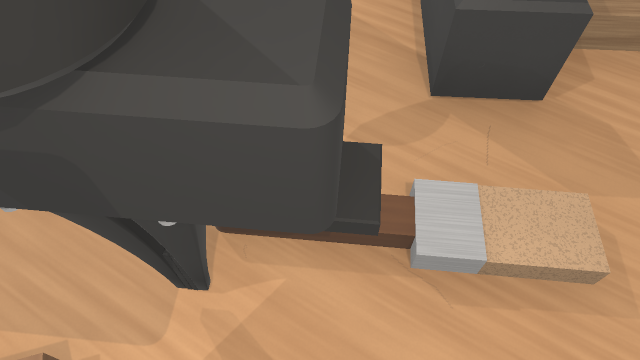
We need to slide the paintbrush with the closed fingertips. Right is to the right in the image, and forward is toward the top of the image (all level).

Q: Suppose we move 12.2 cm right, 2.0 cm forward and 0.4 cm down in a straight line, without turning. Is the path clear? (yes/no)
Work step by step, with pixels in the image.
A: Path of the gripper's tip: (194, 284) to (504, 241)
Height above the table: 0.7 cm to 0.3 cm
After 7.7 cm, a finger hits the paintbrush at (416, 254).
Answer: no
